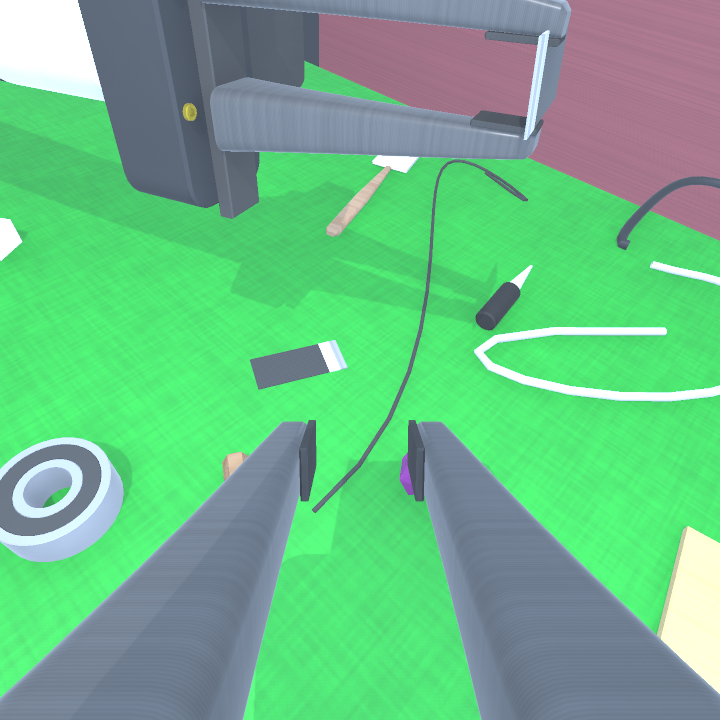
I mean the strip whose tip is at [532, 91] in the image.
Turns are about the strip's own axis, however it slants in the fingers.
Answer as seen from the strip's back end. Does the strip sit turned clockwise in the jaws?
yes
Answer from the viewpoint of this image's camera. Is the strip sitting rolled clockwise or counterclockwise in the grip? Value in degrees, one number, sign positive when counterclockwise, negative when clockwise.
5
